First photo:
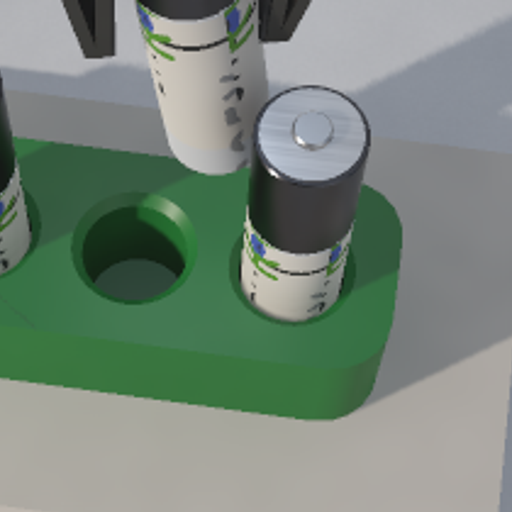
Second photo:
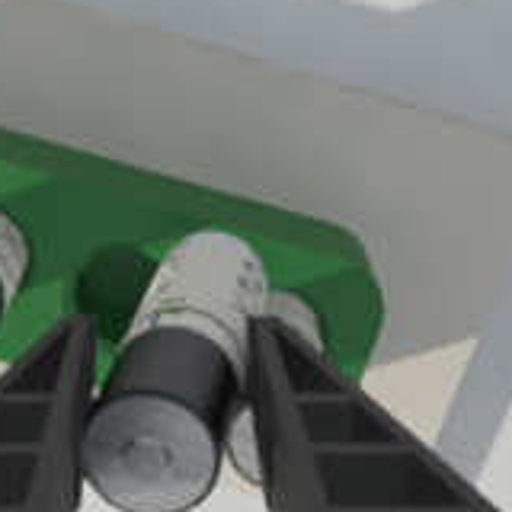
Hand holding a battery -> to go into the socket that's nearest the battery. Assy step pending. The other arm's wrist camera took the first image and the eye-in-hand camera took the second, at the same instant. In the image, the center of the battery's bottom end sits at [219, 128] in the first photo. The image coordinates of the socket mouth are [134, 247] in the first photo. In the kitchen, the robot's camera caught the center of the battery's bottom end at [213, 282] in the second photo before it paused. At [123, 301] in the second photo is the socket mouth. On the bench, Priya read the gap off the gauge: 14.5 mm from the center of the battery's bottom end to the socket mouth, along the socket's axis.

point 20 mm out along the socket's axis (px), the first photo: [130, 169]
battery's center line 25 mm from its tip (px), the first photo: [199, 13]
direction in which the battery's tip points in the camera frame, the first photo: [0.13, 0.26, 0.96]
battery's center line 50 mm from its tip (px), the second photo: [148, 456]
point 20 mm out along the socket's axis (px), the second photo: [114, 353]
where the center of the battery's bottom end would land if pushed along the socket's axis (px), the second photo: [213, 249]
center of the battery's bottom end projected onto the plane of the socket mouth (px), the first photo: [217, 187]
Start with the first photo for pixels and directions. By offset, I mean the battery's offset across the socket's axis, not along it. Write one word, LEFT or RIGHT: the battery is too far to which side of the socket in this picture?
RIGHT
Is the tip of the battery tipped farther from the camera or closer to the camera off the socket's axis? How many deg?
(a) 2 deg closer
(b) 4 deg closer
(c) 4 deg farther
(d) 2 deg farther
d
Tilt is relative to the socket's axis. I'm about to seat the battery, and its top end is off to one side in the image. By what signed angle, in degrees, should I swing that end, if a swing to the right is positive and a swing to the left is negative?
7°
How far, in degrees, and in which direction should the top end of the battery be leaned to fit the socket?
7° to the right
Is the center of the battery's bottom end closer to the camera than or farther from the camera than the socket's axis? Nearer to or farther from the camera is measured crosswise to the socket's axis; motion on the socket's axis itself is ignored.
farther
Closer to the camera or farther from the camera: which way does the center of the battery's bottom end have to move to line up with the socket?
closer
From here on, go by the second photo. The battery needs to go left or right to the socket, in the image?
Left
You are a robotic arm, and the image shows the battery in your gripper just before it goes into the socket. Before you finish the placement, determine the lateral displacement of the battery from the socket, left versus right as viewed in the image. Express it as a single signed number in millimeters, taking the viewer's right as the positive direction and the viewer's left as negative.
+12.3 mm
